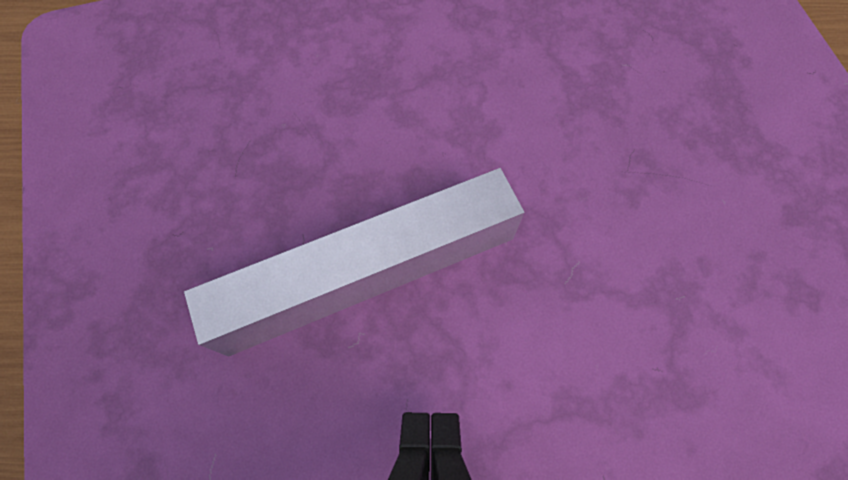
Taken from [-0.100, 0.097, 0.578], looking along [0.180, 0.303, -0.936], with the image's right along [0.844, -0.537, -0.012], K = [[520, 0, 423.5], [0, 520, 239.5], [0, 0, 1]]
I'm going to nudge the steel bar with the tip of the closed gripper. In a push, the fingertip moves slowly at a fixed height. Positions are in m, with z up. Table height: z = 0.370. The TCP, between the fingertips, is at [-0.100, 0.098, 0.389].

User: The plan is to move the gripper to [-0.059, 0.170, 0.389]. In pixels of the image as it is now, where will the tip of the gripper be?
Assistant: [418, 208]

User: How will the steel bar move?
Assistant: It slides, and turns counterclockwise by about 25° (seen from above).

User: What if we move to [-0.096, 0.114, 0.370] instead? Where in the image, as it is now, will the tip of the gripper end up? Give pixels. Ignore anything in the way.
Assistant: [414, 389]
